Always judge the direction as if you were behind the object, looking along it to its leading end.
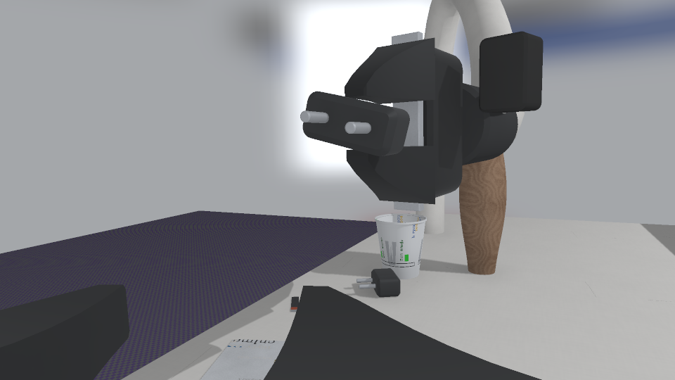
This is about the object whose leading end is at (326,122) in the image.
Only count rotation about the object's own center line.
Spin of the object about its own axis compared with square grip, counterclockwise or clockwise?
counterclockwise
